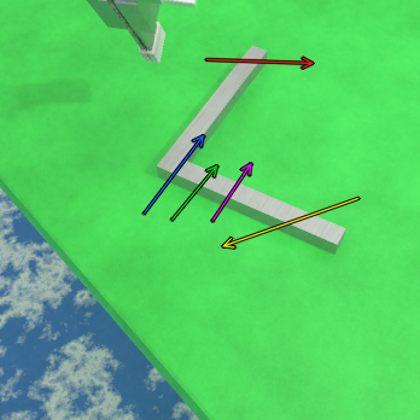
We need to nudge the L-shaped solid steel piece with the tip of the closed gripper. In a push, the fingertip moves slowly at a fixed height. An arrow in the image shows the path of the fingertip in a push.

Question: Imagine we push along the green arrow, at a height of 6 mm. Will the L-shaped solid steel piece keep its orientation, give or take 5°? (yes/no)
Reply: yes
